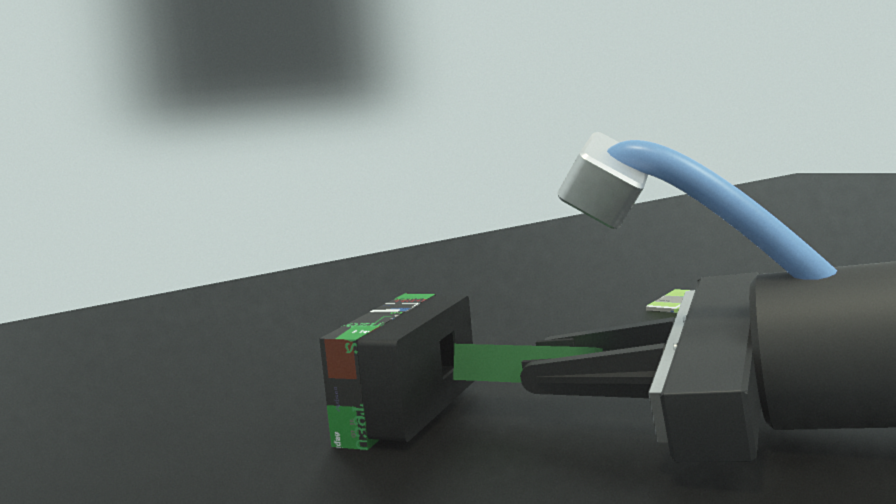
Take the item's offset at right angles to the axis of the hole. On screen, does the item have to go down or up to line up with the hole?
Up
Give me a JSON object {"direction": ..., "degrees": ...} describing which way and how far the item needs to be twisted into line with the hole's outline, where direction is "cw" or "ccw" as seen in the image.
{"direction": "ccw", "degrees": 18}
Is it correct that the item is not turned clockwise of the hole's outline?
No
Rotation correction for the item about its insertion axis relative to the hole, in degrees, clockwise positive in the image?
-18
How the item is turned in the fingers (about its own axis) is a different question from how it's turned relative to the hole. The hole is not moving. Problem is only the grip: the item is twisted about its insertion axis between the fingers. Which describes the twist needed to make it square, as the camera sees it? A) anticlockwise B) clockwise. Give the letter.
A
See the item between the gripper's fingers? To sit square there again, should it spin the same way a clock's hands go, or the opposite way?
It should spin the opposite way to a clock's hands, by 25°.
